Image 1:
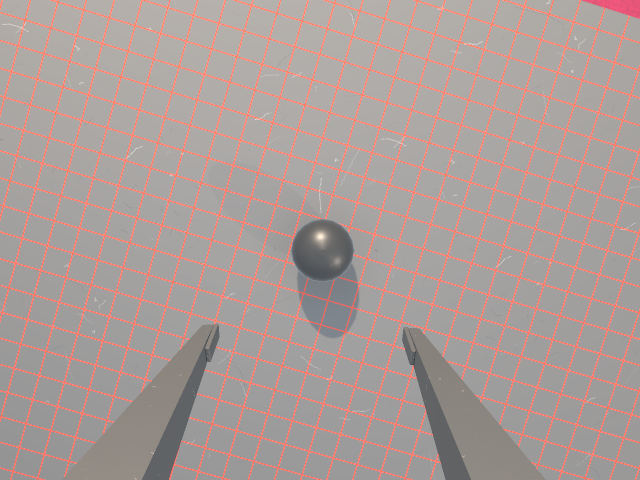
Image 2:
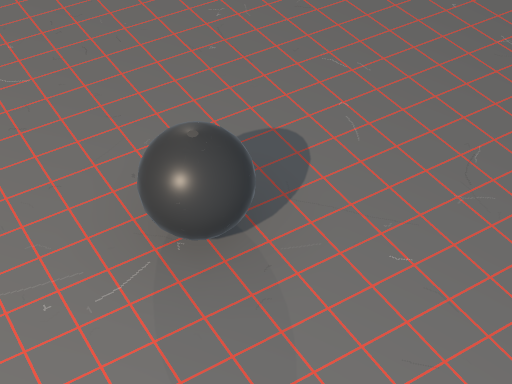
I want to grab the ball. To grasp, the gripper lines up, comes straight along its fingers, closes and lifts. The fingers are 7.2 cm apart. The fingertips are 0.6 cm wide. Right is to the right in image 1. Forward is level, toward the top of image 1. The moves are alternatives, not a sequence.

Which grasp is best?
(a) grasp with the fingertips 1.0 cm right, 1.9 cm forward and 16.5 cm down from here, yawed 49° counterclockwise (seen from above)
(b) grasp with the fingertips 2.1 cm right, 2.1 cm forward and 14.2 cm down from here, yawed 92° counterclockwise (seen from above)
(a)
